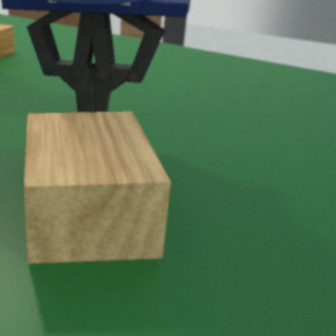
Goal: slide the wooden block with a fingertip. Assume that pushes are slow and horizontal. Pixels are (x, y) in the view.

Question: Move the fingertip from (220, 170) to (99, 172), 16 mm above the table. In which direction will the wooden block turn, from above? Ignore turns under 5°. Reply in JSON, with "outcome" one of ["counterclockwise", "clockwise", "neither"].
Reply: {"outcome": "neither"}
